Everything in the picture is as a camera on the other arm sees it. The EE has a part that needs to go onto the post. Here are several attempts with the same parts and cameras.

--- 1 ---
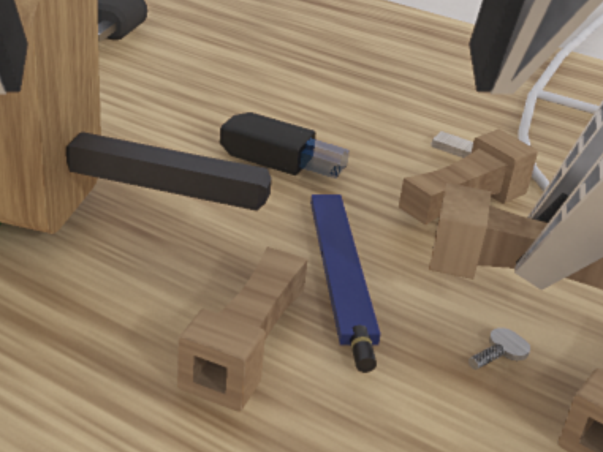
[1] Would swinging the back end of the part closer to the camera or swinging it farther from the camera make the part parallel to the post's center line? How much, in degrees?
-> 0 degrees

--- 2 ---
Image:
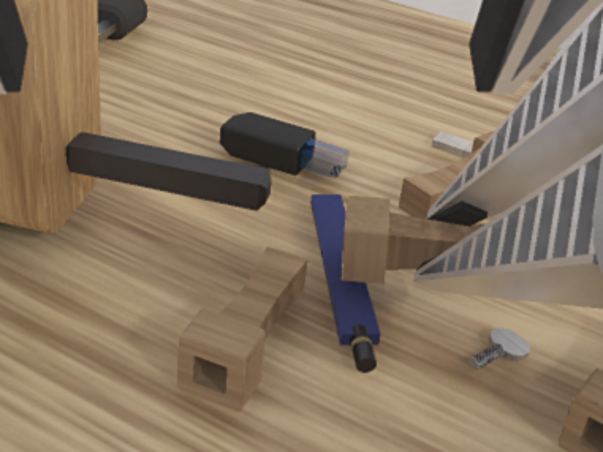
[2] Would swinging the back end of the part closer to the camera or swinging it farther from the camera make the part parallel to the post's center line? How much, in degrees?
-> 4 degrees closer

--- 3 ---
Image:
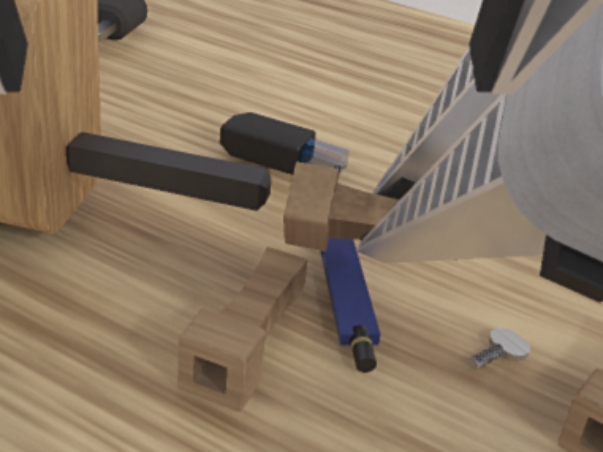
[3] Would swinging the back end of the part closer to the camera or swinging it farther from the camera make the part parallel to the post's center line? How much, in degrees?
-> 2 degrees closer

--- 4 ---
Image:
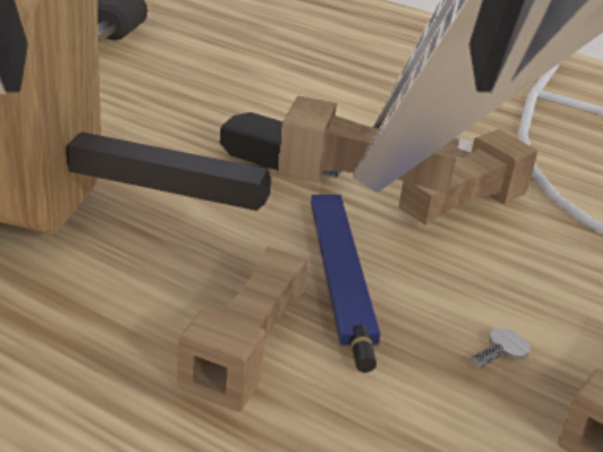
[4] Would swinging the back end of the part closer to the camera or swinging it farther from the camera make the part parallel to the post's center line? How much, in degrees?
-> 0 degrees

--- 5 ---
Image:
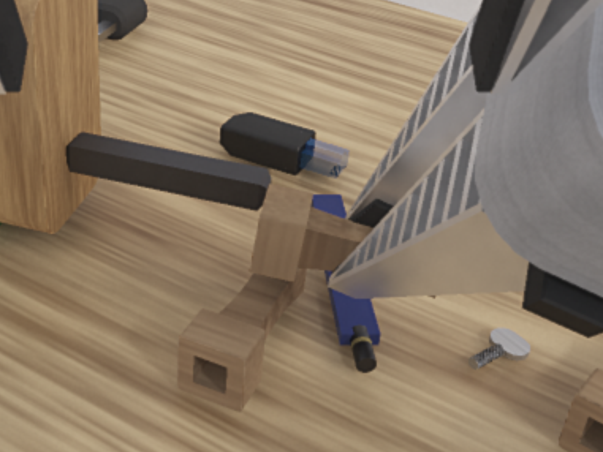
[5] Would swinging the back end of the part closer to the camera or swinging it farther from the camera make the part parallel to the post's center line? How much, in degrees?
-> 8 degrees closer

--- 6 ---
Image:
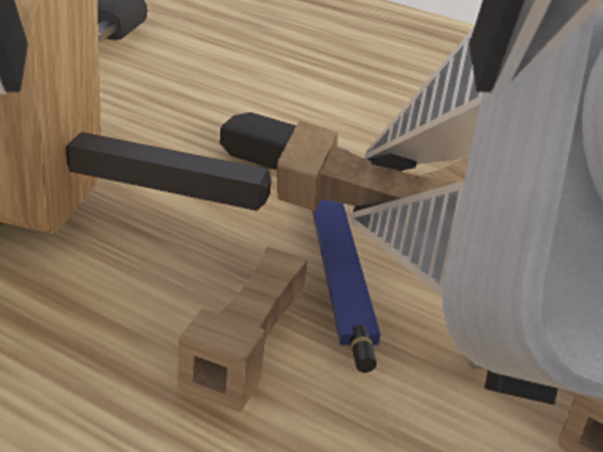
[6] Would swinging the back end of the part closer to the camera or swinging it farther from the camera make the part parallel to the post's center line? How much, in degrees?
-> 4 degrees farther

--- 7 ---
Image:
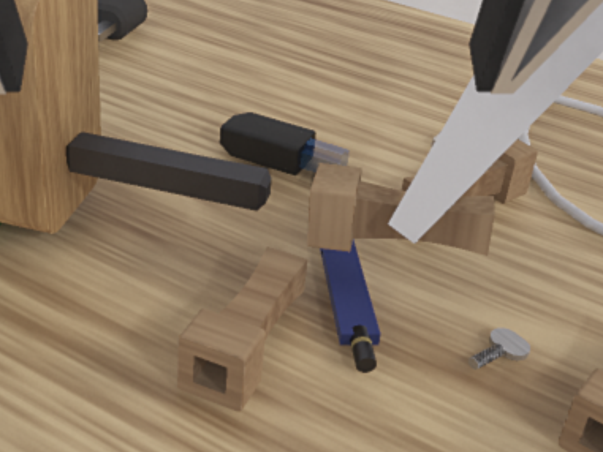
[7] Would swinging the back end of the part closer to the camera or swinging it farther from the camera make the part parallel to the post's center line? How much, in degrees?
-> 1 degree closer

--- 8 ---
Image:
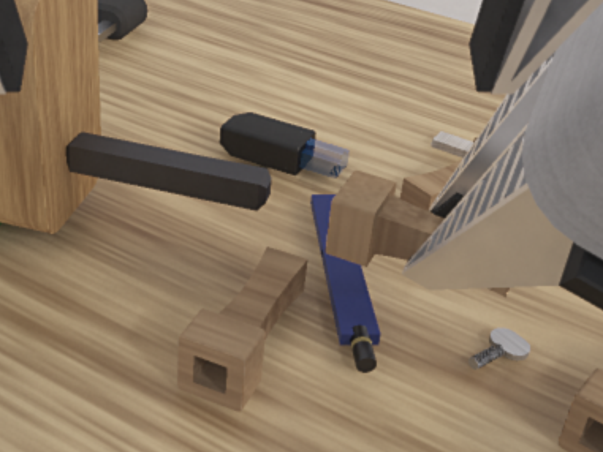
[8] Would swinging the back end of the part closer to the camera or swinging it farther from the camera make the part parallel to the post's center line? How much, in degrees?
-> 8 degrees farther
